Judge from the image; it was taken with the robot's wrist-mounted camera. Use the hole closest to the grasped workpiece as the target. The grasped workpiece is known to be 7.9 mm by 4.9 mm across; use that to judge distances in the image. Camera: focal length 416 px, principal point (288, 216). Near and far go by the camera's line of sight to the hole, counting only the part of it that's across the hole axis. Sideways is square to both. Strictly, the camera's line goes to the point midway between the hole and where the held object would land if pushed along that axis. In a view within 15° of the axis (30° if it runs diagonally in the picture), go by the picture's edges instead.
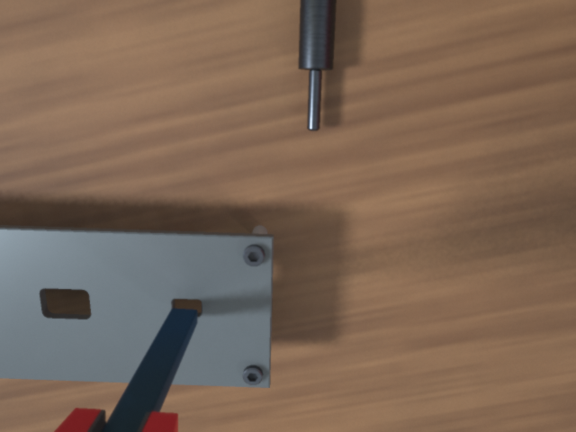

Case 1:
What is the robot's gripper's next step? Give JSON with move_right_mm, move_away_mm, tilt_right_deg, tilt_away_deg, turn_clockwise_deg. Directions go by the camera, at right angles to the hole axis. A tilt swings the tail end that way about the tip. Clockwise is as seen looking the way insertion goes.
{"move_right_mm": -0.4, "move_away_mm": -0.3, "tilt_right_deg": 0, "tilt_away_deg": -1, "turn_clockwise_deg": -1}
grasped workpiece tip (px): (184, 316)
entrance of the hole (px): (186, 308)
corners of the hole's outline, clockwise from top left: (171, 298), (201, 299), (201, 317), (172, 316)
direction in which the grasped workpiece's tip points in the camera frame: [0.01, -0.28, 0.96]
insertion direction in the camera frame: [0.01, -0.27, 0.96]
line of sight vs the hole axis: 31.1 degrees
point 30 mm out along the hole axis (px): (155, 368)
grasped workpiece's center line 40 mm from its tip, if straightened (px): (135, 413)
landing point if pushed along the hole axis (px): (187, 309)
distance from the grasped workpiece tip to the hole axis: 0.5 mm
